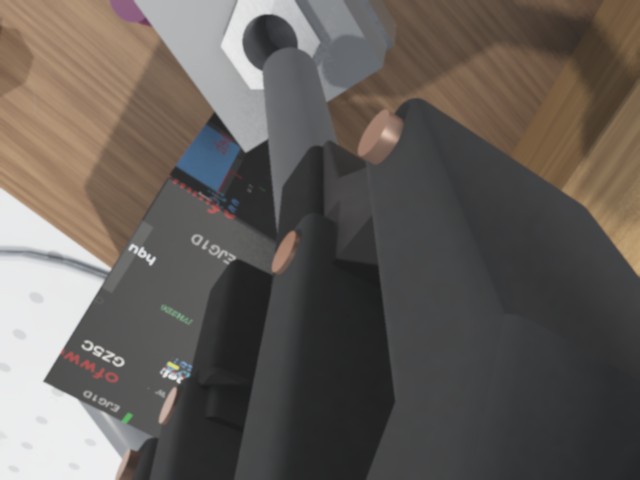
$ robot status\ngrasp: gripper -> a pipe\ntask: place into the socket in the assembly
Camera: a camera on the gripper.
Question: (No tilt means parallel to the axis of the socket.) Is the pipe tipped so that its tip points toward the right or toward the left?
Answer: Its tip points toward the left.
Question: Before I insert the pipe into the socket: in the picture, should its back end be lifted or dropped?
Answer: Lifted
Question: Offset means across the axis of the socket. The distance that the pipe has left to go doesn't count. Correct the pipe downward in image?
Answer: No
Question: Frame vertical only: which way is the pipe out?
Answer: Toward the bottom
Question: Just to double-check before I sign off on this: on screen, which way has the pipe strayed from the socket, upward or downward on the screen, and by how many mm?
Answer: Downward, 5 mm
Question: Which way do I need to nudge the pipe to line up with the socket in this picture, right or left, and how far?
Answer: Left, 7 mm
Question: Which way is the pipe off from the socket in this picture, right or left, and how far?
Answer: Right, 7 mm
